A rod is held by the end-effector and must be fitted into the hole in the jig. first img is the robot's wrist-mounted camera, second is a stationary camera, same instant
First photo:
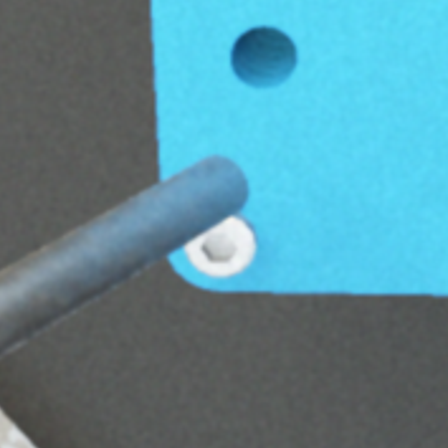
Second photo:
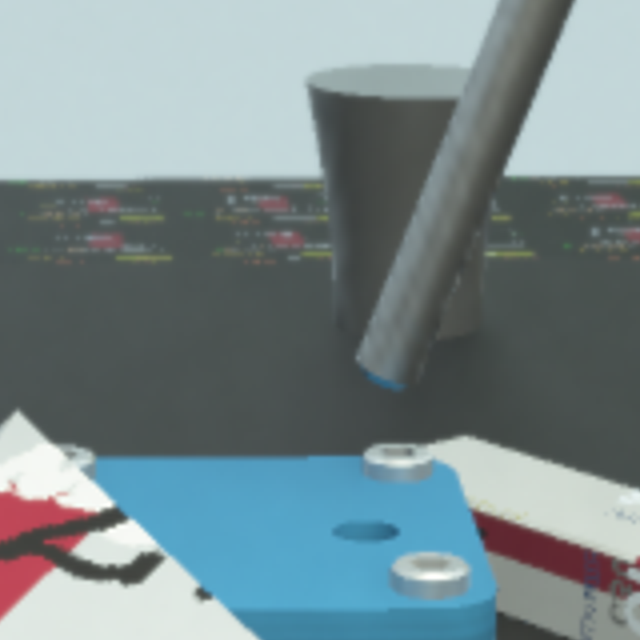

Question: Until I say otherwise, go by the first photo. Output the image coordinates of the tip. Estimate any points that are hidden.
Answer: (224, 183)
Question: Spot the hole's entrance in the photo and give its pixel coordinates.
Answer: (263, 57)
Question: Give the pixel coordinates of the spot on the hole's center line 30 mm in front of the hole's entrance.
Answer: (207, 198)
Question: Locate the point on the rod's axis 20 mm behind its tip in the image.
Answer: (97, 257)
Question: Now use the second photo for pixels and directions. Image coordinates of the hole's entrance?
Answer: (366, 531)
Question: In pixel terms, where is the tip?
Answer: (382, 379)
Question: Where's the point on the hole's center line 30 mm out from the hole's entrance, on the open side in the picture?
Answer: (370, 172)
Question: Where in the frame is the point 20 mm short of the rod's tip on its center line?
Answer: (471, 160)
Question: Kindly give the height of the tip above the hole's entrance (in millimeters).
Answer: 11
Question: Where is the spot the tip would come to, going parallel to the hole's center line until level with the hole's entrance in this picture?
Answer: (381, 507)
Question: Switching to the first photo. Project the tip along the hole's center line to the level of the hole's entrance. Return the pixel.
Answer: (244, 132)
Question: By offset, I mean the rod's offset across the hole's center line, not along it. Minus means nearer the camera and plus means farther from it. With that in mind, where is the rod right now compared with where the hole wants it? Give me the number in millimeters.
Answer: +7 mm
